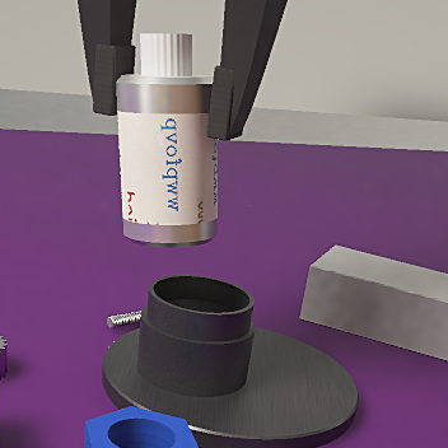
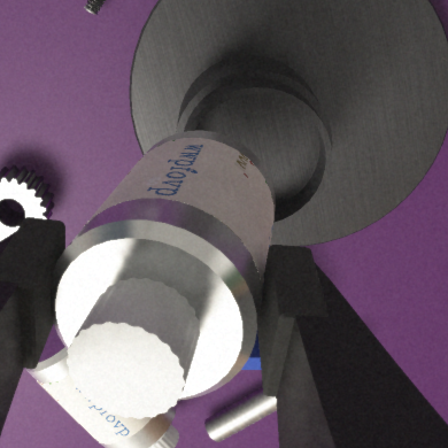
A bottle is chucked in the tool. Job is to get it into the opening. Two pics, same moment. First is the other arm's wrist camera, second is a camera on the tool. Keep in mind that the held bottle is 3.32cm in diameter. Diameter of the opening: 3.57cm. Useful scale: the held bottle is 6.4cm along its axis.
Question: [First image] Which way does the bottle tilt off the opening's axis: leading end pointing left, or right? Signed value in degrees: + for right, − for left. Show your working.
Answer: Leading end at (171, 238)
50 mm back along its center line: (167, 83)
If it were straight, that would be at (187, 86)
The difference has a component of 20.6 px left
At about 3.1 px/mm, that's 20.6 / 3.1 = 6.6 mm
Its back end leans asin(6.6 / 50) = 8° that way, so its leading end points right
=> +8
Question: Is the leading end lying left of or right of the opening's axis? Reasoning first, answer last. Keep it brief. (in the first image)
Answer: Leading end at (171, 238), opening at (202, 293)
Gap along the axis ≈ 18.2 mm
Pushed straight in, it lands at (165, 287)
Its miss has a component of 36.7 px left
Scale that way ≈ 2.73 px/mm
Offset = 36.7 / 2.73 = 13.4 mm
=> left
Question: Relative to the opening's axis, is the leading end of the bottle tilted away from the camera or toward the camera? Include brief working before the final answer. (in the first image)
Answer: If it were straight, the bottle would be seen about 73° from end-on
It's seen about 78° from end-on
Its back end leans 78 - 73 = 5° away from the camera, so its leading end points toward the camera
=> toward
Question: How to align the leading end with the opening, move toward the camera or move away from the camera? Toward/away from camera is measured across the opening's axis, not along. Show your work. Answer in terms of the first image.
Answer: The first image: leading end at (171, 238), opening at (202, 293)
The second image: leading end at (202, 198), opening at (256, 162)
Let g be the gap along the axis, d the offset away from the first image's camera, and s the offset to the right in the first image
s ≈ -13.4 mm
In the first image it looks 17.5 mm out along the axis: 0.94 g + 0.34 d + 0.01 s = 17.5
In the second image it looks 5.9 mm out along the axis: 0.36 g - 0.93 d - 0.05 s = 5.9
Solving: g = 18.2 mm, d = 1.4 mm
=> toward
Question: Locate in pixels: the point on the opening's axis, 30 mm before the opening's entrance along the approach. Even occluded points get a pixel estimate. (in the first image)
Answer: (212, 211)
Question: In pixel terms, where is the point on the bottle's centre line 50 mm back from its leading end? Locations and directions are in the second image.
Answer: (149, 317)
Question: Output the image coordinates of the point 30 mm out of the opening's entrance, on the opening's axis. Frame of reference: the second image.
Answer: (266, 213)
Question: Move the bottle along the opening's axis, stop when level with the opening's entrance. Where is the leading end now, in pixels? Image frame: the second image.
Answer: (203, 169)
